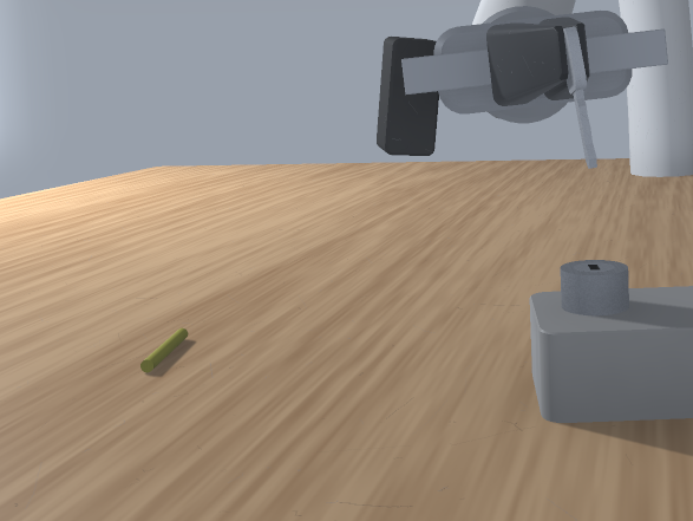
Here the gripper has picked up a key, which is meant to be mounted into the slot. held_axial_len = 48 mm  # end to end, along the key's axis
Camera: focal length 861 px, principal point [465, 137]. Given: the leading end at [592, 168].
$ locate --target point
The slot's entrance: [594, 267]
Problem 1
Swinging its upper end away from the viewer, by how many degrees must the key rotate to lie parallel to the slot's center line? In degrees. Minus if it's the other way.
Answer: -7
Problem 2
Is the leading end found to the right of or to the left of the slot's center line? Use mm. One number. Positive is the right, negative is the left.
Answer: +0.6
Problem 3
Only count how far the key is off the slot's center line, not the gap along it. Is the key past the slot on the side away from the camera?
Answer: No
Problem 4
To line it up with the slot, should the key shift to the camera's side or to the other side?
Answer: the other side
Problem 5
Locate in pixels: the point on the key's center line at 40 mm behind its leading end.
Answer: [571, 53]
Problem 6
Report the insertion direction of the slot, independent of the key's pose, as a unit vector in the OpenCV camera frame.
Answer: [0.04, 1.00, 0.08]
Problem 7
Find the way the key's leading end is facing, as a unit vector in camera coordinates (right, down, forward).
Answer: [0.18, 0.98, -0.07]
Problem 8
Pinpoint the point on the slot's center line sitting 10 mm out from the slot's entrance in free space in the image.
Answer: [593, 238]
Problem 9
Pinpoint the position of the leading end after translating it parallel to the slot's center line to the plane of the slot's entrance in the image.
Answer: [595, 269]
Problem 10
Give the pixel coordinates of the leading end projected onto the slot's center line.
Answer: [591, 167]
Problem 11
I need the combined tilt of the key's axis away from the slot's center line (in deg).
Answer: 11°
